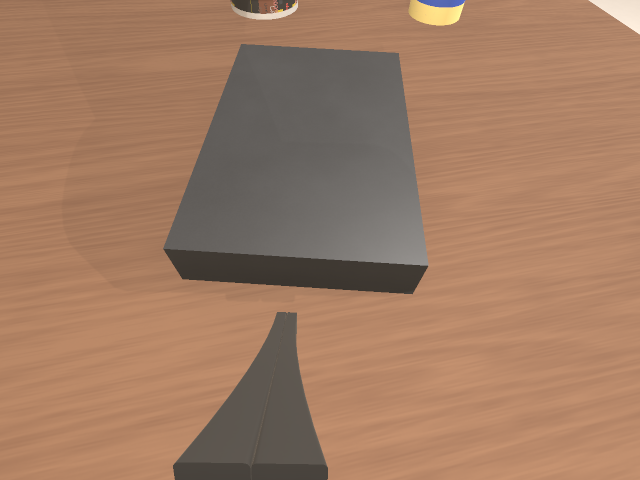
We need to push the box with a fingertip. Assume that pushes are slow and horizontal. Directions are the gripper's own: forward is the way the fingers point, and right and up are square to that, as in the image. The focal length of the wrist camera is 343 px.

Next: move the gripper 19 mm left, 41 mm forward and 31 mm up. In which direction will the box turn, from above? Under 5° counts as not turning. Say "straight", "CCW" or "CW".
CW
